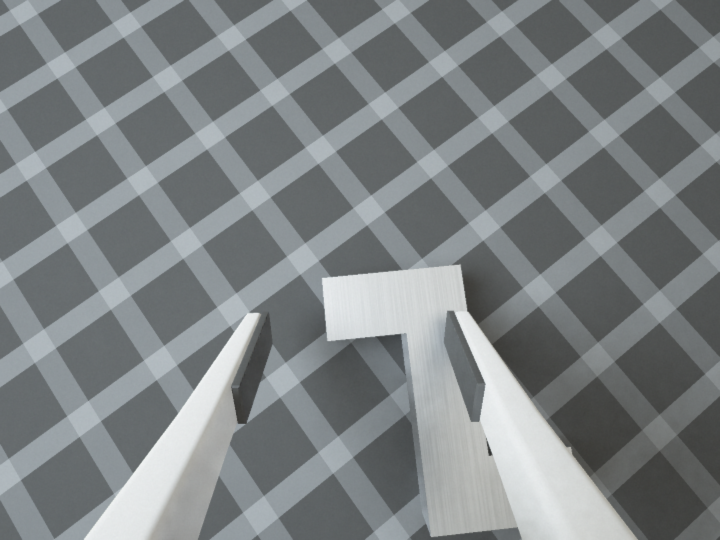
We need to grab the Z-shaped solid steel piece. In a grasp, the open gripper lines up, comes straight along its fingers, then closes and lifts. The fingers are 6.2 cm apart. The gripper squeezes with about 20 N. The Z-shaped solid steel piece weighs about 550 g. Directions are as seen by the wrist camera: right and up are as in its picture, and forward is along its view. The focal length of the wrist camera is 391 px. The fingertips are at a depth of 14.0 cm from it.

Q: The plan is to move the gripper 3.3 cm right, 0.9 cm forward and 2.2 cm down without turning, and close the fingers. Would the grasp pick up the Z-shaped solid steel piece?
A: Yes.

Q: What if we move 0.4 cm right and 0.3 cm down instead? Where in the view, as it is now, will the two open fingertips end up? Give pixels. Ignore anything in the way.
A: (283, 336) and (456, 335)
